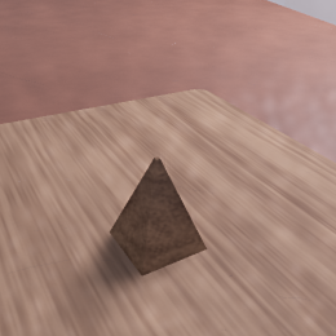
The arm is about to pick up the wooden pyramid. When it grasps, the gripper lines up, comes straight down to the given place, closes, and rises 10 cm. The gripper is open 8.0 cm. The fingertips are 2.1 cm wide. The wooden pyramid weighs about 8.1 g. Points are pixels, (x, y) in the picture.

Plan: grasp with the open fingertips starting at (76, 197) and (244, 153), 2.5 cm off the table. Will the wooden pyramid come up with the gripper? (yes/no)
yes
